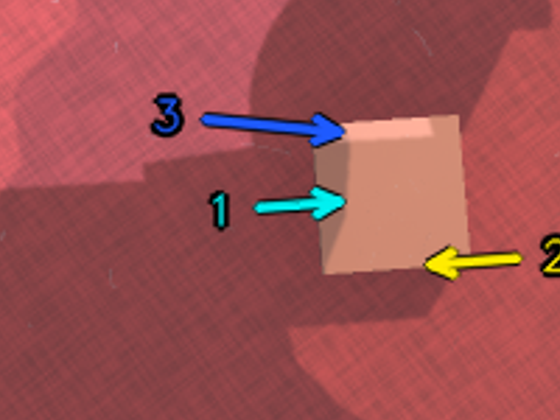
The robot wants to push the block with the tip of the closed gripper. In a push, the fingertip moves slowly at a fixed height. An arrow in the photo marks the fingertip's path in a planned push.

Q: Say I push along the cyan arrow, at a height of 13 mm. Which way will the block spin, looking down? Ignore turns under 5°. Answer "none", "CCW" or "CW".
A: none
